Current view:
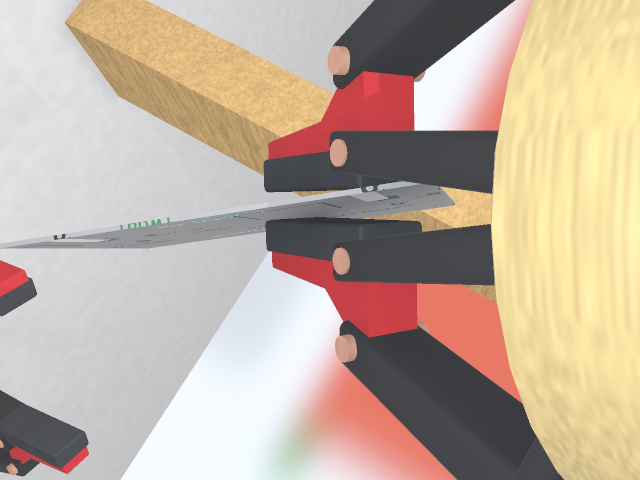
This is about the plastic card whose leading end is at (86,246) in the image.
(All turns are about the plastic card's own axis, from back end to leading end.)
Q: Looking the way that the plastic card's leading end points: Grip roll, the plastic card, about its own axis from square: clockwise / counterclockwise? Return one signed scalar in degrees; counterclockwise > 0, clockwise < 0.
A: -6

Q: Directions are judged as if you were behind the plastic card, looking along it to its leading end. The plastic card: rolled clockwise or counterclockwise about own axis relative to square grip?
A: Clockwise

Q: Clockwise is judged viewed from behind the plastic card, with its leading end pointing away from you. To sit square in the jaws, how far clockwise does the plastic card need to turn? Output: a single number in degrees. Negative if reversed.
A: -6
